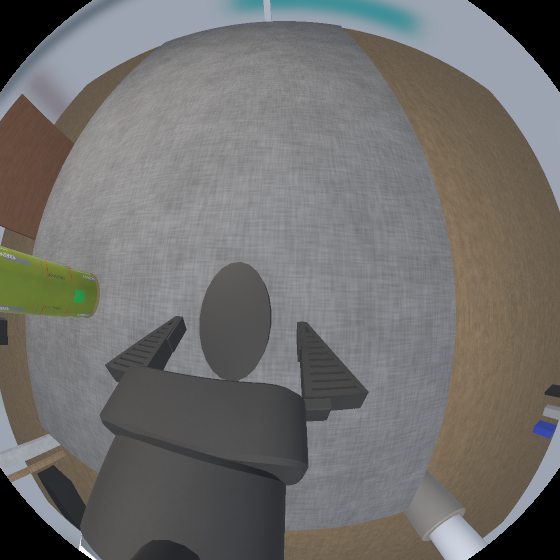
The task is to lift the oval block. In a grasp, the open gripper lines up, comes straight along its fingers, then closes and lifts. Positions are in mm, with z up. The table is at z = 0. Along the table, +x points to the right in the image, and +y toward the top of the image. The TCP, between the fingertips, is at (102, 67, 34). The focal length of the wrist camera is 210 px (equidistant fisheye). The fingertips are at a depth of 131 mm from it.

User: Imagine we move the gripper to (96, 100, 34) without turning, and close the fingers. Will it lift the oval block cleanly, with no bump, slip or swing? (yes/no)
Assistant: no

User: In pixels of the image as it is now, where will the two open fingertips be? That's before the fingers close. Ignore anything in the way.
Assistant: (179, 276) and (286, 277)
